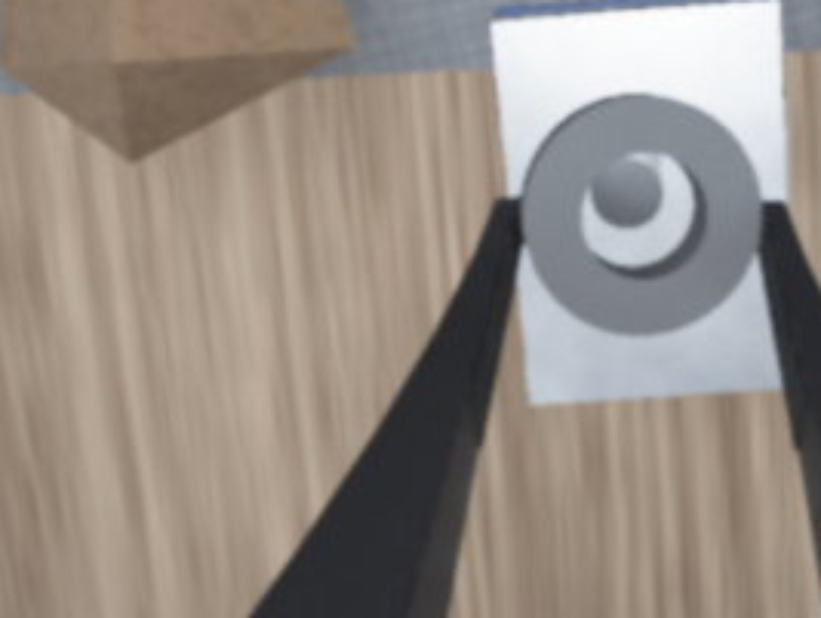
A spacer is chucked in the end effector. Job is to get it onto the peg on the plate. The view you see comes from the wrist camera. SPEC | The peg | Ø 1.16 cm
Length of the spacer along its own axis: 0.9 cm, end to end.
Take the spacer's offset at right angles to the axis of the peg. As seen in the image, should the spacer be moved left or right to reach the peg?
Left

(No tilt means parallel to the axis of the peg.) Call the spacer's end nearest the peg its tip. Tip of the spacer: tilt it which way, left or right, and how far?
10° to the right

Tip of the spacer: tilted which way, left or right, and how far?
10° to the left

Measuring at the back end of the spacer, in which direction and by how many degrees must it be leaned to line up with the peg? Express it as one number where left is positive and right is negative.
+10°

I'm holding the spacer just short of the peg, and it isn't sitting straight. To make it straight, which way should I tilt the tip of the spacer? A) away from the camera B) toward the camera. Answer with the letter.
B

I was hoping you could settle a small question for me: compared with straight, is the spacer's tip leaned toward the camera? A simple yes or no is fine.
No
